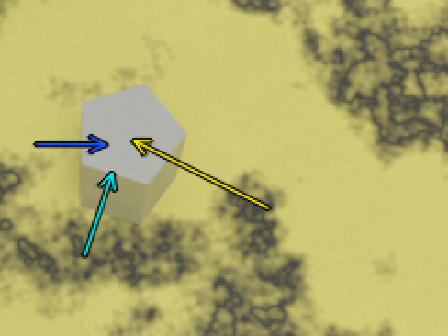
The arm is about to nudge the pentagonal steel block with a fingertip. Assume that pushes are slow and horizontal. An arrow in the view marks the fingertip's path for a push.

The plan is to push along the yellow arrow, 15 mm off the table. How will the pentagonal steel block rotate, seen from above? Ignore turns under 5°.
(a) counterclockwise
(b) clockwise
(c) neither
a
